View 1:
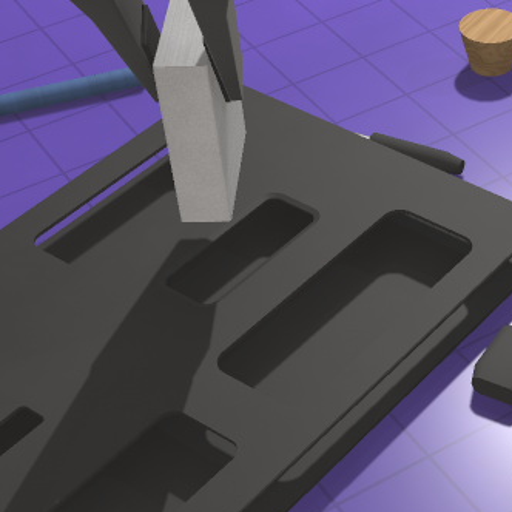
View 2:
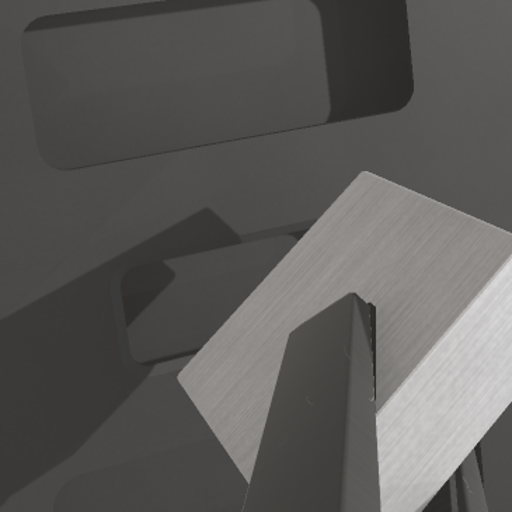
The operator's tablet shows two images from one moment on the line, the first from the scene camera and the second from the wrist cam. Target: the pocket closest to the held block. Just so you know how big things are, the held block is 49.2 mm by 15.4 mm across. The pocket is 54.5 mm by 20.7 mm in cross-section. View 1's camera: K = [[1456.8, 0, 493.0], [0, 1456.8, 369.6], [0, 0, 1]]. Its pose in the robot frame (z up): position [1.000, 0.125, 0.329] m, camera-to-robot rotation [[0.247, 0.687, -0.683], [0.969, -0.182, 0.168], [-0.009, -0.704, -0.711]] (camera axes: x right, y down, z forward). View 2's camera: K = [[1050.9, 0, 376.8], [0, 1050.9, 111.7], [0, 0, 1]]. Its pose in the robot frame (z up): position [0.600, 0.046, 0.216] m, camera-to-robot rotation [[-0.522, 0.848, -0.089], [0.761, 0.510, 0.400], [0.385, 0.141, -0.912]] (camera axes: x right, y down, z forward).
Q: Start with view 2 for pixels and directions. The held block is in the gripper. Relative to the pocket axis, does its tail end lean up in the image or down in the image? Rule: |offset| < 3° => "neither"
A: neither
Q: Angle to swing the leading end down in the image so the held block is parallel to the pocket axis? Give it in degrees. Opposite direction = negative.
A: -1
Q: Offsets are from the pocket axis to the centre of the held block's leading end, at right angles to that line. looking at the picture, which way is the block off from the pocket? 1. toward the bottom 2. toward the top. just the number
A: 2
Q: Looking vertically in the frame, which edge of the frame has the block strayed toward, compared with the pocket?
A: The top edge
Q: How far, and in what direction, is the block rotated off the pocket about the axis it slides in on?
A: 37 degrees counterclockwise
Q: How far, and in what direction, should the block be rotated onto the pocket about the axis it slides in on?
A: 37 degrees clockwise
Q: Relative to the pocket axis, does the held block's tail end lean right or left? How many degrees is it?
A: Right, 2°
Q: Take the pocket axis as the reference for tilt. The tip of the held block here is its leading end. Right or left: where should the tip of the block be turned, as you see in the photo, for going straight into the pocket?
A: right
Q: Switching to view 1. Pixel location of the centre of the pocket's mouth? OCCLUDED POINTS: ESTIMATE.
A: (241, 247)
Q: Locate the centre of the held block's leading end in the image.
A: (214, 175)
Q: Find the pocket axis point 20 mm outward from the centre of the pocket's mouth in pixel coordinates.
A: (232, 199)
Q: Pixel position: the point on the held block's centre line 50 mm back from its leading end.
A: (192, 36)
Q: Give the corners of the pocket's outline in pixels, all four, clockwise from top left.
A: (159, 280), (272, 193), (318, 215), (207, 305)
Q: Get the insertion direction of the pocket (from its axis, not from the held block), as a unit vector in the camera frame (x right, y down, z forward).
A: [0.01, 0.70, 0.71]
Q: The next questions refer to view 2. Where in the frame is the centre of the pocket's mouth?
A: (260, 290)
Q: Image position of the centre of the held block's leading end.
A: (300, 296)
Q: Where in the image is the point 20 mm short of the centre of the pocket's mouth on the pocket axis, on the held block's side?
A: (291, 321)
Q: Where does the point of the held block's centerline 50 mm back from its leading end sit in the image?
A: (426, 399)
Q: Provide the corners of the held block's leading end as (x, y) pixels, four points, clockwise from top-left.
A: (364, 167), (416, 222), (235, 428), (174, 377)
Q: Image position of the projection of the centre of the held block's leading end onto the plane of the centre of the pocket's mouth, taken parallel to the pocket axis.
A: (258, 257)
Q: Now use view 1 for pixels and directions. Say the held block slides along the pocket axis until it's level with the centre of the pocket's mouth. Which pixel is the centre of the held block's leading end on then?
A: (226, 238)
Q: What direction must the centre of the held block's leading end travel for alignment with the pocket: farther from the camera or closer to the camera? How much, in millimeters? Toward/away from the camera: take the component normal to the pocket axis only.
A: Closer, 5.5 mm
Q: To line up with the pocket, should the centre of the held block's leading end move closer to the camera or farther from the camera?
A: Closer
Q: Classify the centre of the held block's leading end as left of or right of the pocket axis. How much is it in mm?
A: Left, 4.2 mm
